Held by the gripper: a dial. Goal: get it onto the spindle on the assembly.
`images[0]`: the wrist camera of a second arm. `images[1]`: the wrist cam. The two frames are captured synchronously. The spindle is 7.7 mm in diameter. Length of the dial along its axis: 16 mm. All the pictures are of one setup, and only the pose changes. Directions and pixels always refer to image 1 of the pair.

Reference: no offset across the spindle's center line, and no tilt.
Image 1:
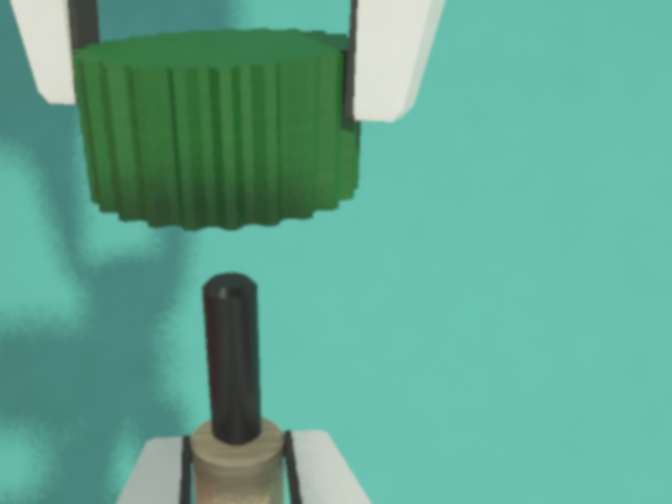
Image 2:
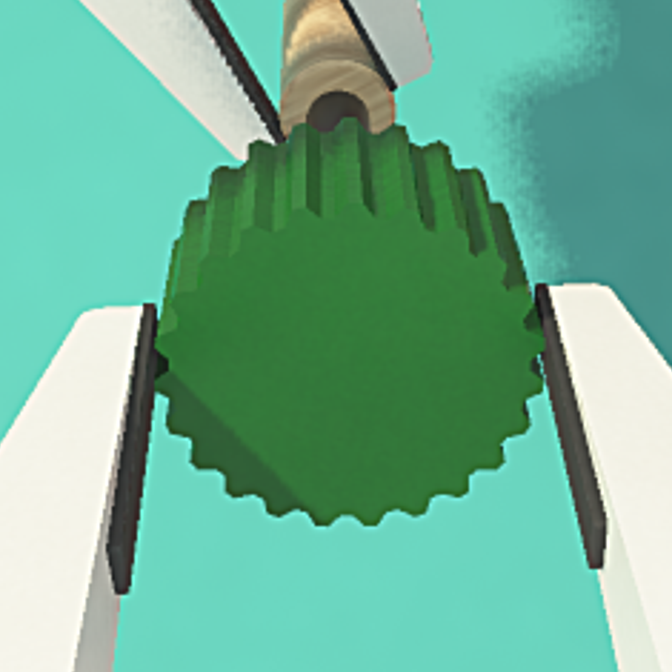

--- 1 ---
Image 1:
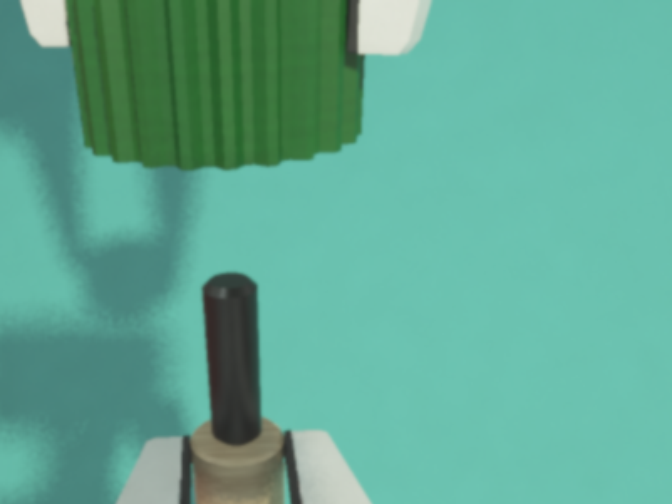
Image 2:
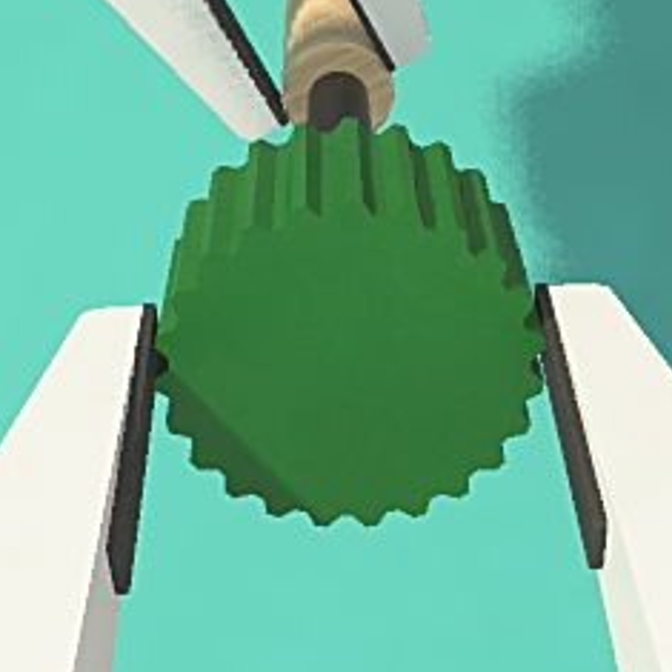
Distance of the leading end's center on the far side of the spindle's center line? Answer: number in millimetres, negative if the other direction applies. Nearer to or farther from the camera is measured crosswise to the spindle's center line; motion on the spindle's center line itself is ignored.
0.0
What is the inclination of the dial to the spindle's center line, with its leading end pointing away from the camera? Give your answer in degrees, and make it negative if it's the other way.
0

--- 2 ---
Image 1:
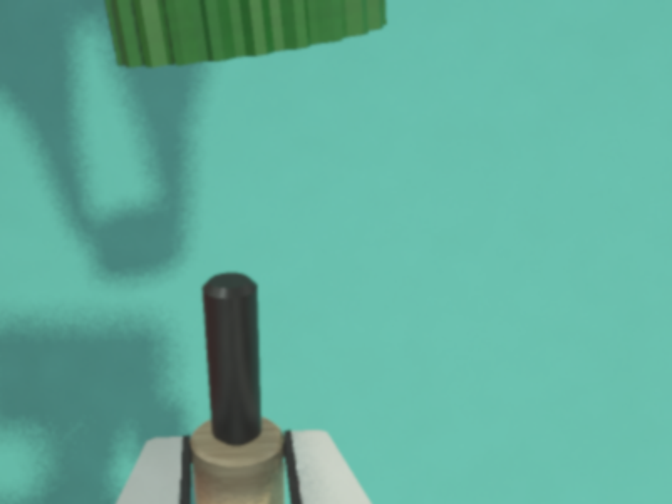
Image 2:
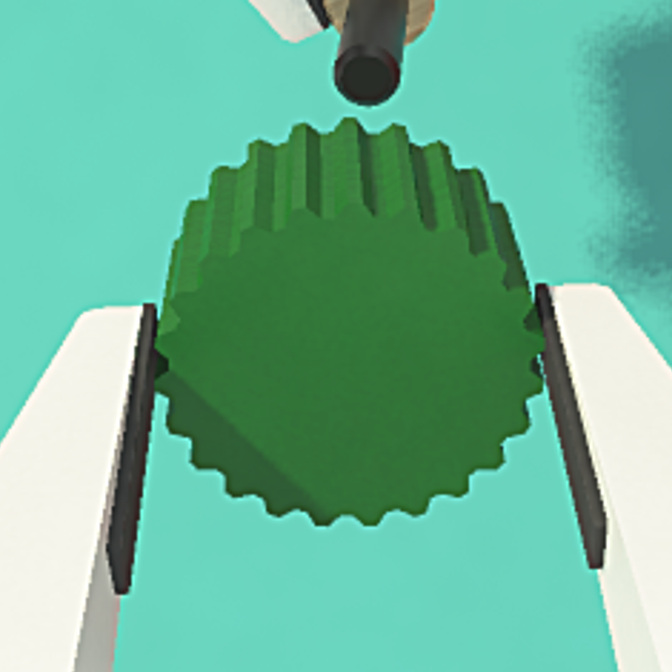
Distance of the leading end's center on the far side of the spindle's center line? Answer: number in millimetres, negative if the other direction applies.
7.7
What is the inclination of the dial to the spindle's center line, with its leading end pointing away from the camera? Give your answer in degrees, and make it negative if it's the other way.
-2

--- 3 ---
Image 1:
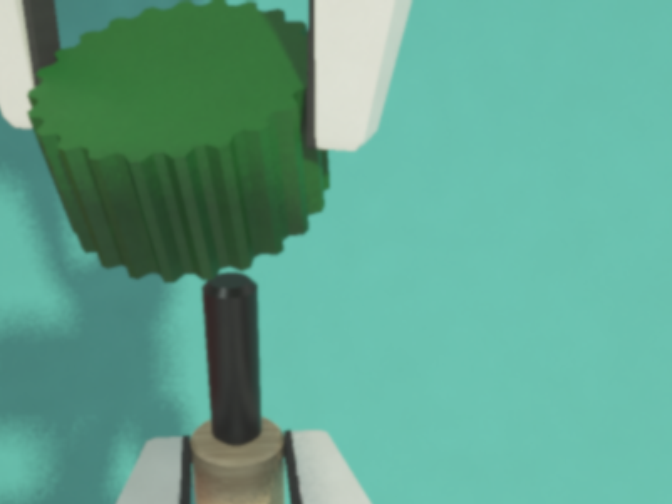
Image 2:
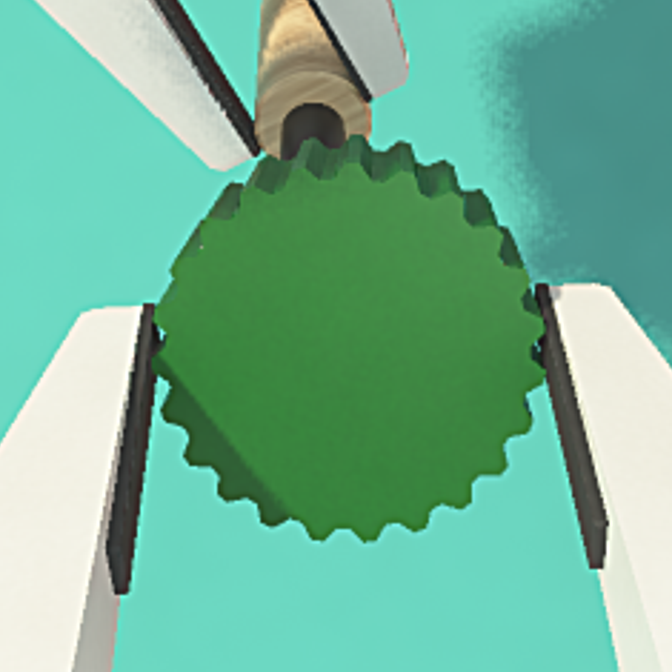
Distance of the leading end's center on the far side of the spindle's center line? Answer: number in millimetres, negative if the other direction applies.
1.3
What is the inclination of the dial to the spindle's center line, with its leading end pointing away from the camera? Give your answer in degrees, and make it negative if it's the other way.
20

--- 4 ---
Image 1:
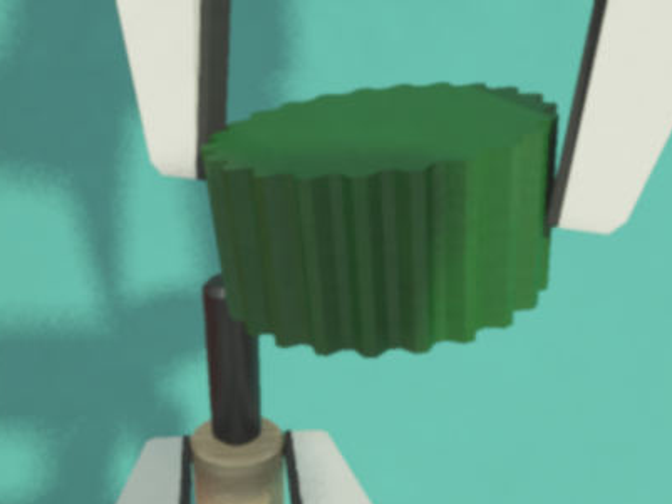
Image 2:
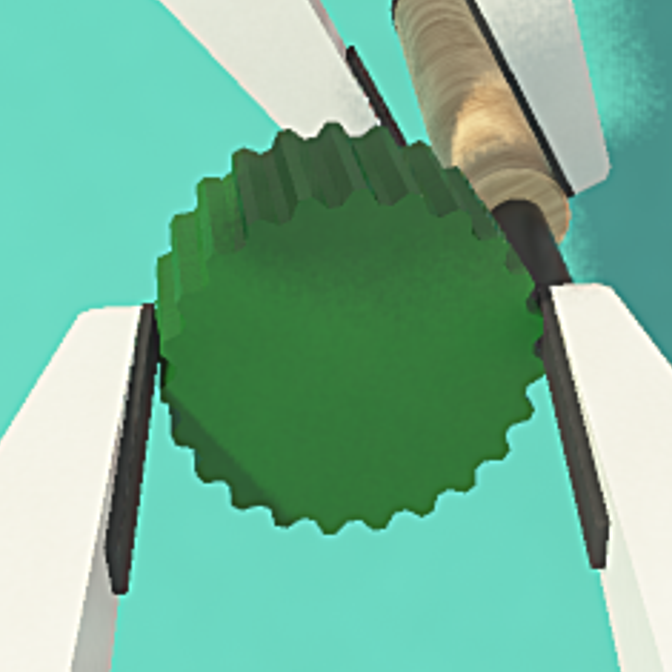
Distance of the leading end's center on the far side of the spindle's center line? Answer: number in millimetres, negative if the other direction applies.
-19.5
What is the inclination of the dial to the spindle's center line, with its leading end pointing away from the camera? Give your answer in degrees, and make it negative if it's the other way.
1
